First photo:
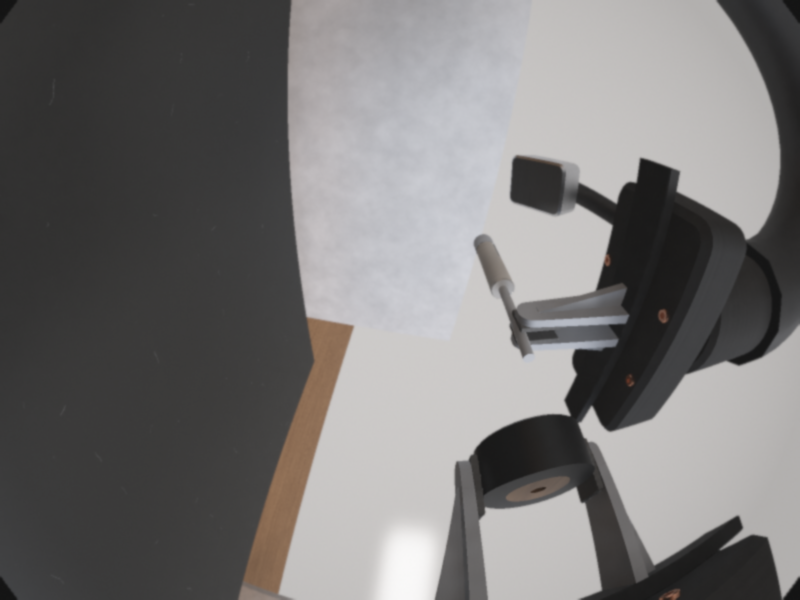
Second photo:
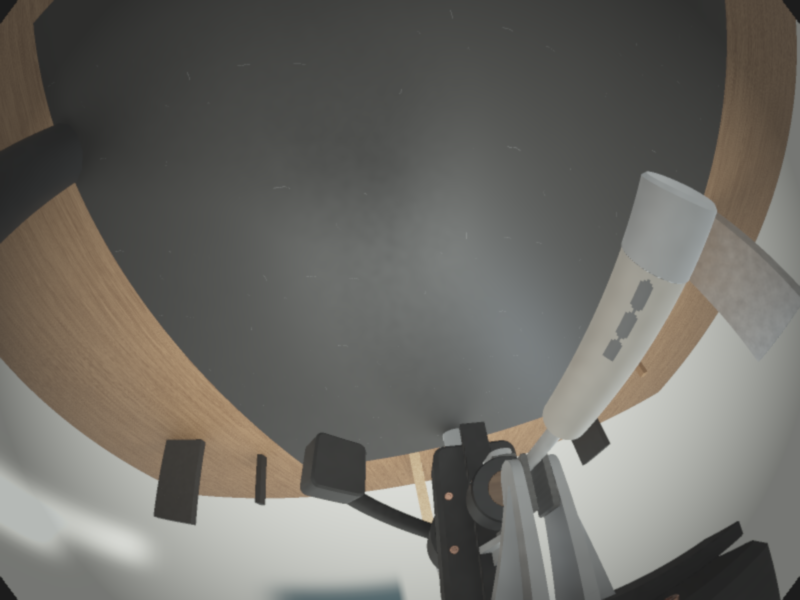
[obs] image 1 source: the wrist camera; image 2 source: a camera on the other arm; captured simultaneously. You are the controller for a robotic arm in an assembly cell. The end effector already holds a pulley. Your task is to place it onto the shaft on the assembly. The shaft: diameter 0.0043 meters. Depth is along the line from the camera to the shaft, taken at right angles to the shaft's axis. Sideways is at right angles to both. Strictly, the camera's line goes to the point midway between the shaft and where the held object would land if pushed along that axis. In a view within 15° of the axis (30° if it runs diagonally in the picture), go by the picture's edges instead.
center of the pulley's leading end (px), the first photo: [526, 443]
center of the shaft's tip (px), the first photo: [529, 358]
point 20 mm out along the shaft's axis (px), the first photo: [544, 405]
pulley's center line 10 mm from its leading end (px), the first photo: [534, 472]
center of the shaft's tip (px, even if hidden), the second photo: [511, 481]
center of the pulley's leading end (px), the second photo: [508, 487]
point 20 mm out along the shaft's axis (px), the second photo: [497, 496]
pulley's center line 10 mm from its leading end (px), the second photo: [503, 494]
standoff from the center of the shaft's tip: 27.7 mm
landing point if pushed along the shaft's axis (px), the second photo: [530, 464]
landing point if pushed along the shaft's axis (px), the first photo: [510, 374]
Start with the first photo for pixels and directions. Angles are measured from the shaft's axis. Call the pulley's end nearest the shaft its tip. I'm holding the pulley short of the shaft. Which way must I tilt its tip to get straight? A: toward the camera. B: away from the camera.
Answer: B
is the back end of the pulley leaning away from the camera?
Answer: yes
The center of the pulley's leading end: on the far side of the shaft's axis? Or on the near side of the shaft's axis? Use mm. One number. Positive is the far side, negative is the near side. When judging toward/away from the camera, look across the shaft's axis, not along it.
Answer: 5.2
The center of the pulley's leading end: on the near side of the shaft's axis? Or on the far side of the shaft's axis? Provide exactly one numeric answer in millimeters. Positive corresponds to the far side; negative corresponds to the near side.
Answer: 5.2
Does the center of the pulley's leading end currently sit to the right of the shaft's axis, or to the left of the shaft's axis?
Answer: left
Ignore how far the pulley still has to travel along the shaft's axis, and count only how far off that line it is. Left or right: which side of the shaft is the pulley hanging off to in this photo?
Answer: left
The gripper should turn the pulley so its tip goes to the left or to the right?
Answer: So the tip goes to the right.
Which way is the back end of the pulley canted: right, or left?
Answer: It's canted right.
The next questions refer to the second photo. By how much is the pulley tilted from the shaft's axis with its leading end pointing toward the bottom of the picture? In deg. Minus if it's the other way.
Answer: -3
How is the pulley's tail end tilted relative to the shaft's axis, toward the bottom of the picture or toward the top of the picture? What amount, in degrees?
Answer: 3 deg down
